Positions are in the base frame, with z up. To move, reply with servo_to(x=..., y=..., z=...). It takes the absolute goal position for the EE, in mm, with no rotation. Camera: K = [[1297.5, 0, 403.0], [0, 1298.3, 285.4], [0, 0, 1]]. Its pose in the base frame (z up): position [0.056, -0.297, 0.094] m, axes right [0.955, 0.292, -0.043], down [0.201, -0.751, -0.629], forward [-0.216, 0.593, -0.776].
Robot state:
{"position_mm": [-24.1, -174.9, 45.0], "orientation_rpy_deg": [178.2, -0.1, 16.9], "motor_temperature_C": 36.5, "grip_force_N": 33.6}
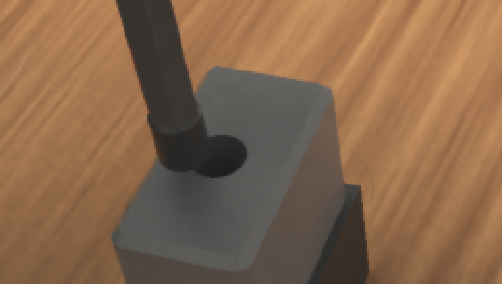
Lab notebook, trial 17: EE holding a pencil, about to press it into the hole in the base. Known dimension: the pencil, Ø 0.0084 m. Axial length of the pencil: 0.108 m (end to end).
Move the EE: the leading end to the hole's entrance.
servo_to(x=-20.5, y=-171.1, z=42.2)
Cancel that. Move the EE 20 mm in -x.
servo_to(x=-44.1, y=-174.9, z=45.0)
